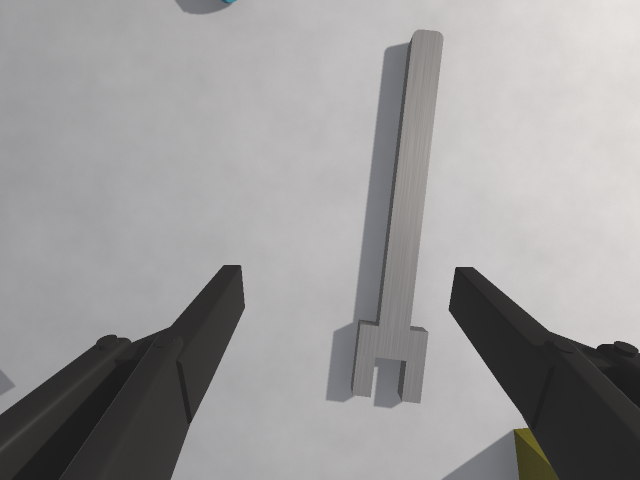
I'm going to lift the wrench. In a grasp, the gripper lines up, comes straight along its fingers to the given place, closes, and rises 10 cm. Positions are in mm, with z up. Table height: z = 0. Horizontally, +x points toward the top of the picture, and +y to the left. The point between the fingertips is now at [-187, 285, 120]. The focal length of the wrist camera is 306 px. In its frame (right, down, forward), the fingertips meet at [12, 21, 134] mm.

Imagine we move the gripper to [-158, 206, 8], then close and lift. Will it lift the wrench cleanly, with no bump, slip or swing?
Yes.
